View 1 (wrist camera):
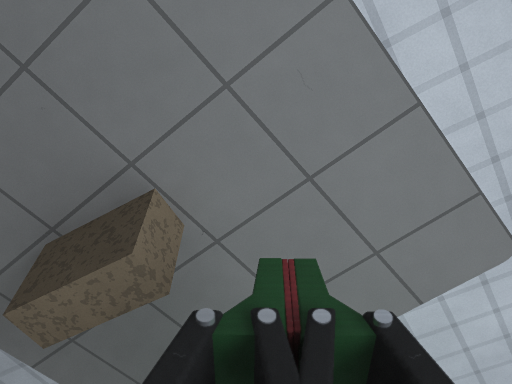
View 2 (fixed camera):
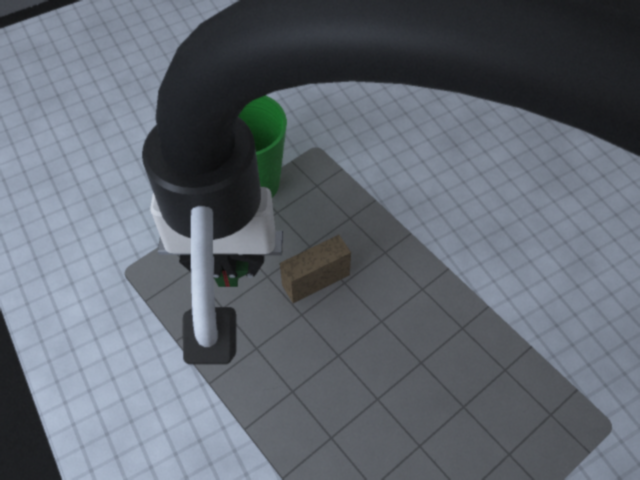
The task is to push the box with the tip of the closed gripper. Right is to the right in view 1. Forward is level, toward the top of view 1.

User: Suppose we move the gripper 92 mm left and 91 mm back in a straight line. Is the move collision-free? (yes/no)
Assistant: yes
